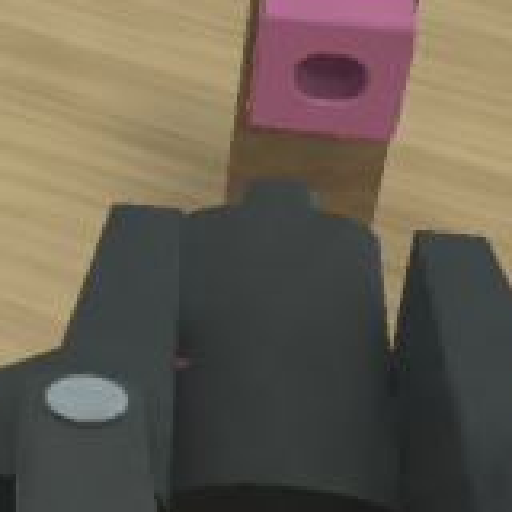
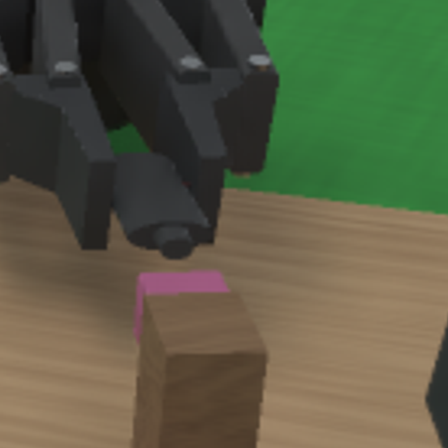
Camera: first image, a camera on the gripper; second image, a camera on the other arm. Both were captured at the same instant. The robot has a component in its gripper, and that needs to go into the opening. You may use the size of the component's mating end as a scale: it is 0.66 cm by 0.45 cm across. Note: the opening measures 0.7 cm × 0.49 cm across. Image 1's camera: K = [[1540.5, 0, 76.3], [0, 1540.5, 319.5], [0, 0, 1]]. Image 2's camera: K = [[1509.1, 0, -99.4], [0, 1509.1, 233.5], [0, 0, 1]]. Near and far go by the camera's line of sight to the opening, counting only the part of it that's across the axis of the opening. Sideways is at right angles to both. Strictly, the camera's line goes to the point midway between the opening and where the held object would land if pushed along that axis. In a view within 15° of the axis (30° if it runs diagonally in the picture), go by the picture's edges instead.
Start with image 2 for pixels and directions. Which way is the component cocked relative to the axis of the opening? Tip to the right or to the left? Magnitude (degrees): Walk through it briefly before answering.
Tip at (177, 249)
30 mm back along its center line: (142, 182)
If it were straight, that would be at (147, 182)
The difference has a component of 4.6 px to the left
At about 4.89 px/mm, that's 4.6 / 4.89 = 0.9 mm
Its tail end leans asin(0.9 / 30) = 2° that way, so its tip points to the right
=> 2° right
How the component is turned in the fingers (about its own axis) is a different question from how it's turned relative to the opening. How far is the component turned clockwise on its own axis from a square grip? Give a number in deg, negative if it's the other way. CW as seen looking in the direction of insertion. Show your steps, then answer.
Across its tip, its midline runs from (160, 250) to (194, 248)
Square in the fingers, that would run from (160, 250) to (194, 248)
So it's rolled about 0°
=> 0
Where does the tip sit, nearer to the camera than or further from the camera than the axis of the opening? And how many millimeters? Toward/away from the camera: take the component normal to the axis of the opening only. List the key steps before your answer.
Image 2: tip at (177, 249), opening at (176, 302)
Image 1: tip at (277, 198), opening at (329, 80)
Let g be the gap along the axis, d the offset away from image 2's camera, and s the offset to the right in image 2
s ≈ 4.0 mm
In image 2 it looks 9.2 mm out along the axis: 0.53 g - 0.85 d + 0.01 s = 9.2
In image 1 it looks 10.0 mm out along the axis: 0.5 g + 0.72 d - 0.48 s = 10.0
Solving: g = 20.7 mm, d = 2.2 mm
=> 2.2 mm further
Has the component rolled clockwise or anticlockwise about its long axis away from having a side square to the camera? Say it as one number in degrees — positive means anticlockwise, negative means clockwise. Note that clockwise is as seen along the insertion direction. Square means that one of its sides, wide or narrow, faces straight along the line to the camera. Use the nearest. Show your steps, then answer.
Across its tip, its midline runs from (160, 250) to (194, 248)
Square to the camera, that would run from (161, 257) to (192, 241)
So it's rolled about 28° anticlockwise
=> 28
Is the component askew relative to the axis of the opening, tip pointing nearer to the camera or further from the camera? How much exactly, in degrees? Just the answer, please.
1° further
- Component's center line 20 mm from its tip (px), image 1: (280, 345)
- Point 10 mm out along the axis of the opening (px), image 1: (330, 135)
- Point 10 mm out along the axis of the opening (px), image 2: (165, 275)
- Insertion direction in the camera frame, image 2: [0.05, 0.45, -0.89]
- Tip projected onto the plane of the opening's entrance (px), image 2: (201, 303)
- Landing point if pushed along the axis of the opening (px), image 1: (283, 77)
